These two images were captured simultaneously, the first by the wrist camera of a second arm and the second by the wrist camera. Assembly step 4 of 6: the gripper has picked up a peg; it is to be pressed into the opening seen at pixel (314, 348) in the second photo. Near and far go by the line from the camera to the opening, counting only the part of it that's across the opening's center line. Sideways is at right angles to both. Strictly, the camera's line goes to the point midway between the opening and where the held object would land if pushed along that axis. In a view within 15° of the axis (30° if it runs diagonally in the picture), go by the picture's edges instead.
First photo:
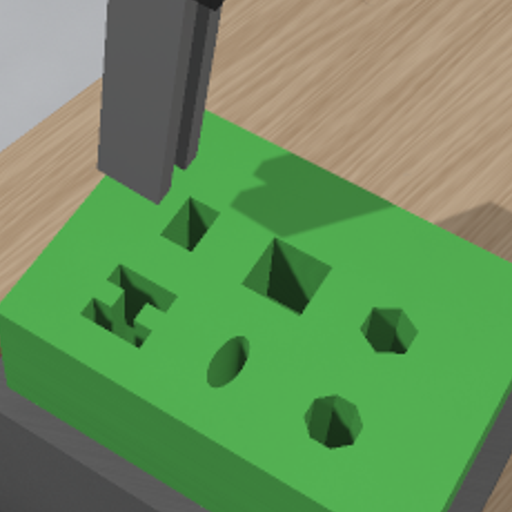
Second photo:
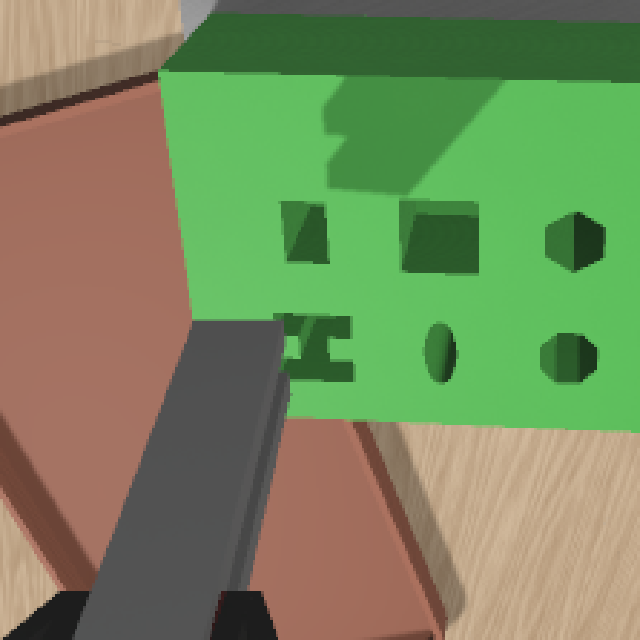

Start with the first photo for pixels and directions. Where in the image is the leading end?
(147, 162)
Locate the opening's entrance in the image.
(129, 305)
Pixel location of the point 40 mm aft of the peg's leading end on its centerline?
(162, 35)
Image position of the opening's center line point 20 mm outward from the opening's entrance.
(128, 253)
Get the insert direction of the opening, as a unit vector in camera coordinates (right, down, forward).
[-0.01, 0.62, 0.78]
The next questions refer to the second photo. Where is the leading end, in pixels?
(243, 357)
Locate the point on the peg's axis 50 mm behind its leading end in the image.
(182, 563)
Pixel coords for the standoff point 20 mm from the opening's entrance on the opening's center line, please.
(293, 406)
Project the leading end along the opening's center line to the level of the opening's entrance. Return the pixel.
(279, 276)
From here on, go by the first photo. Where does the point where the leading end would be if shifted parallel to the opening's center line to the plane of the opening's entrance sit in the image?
(147, 241)
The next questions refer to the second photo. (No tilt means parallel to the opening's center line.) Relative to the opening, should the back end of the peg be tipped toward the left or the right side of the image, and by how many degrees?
Toward the left side, 4 degrees
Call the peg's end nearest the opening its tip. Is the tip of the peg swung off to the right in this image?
No.
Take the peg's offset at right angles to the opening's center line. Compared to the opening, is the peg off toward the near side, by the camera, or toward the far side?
Toward the near side, 11.8 mm.
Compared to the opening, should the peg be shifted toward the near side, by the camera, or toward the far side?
Toward the far side, 11.8 mm.
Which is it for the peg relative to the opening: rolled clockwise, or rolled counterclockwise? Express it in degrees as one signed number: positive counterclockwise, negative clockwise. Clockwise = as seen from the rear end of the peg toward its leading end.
0
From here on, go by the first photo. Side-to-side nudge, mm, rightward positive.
-4.0 mm
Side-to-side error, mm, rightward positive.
4.0 mm
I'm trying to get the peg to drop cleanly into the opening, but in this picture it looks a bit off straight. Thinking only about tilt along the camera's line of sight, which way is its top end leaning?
Toward the camera
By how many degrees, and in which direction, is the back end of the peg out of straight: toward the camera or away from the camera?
3°, toward the camera
